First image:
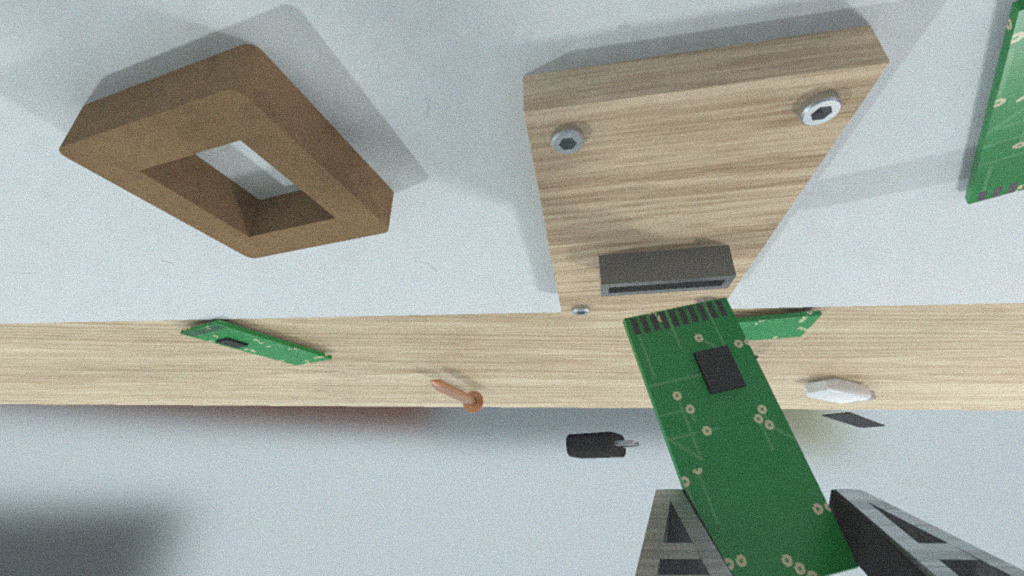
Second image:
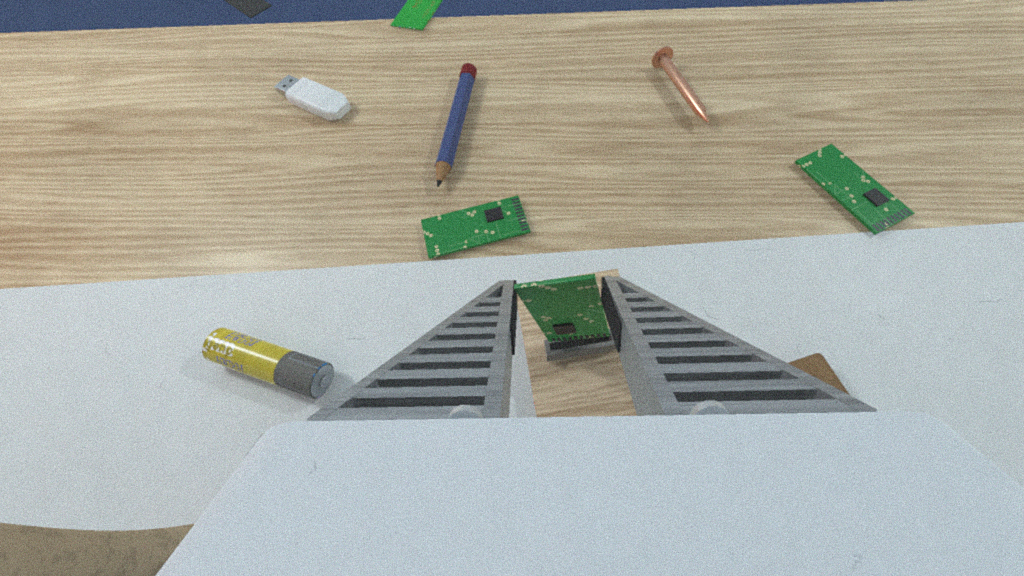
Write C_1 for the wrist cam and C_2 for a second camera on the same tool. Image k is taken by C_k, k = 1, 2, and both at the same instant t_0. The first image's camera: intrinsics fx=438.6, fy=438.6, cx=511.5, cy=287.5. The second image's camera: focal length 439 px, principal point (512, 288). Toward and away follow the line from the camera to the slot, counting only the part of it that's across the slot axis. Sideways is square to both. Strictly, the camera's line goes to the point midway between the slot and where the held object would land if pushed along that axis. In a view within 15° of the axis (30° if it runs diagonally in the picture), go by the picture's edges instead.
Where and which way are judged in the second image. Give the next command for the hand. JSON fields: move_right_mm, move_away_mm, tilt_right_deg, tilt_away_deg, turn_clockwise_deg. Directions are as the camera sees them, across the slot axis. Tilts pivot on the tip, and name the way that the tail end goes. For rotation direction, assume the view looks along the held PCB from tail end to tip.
{"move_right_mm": 1.0, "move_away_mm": 0.4, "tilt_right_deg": 11, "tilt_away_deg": 6, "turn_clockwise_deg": -8}
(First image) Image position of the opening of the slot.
(665, 286)
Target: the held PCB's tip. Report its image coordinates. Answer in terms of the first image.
(674, 308)
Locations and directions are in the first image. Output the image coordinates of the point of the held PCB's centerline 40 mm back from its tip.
(766, 527)
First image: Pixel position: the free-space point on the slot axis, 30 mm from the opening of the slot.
(689, 437)
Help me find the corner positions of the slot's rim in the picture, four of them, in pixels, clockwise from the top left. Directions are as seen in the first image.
(608, 287), (725, 279), (721, 285), (608, 293)
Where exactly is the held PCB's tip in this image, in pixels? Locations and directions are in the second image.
(578, 337)
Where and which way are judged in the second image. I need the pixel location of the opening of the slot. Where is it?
(580, 341)
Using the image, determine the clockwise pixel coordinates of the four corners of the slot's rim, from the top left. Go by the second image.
(549, 343), (610, 333), (612, 340), (550, 350)
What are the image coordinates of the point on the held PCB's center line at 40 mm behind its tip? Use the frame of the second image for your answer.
(558, 293)
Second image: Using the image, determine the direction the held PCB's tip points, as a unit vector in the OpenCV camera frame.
[0.27, 0.41, 0.87]
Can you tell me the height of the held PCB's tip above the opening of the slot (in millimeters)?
5.1 mm
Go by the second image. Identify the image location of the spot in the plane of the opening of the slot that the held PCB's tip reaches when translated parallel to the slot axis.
(577, 342)
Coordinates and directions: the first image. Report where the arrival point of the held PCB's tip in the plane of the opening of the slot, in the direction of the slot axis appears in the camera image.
(670, 286)
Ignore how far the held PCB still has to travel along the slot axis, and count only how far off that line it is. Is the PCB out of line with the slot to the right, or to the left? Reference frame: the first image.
right
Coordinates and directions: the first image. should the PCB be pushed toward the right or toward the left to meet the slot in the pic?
toward the left
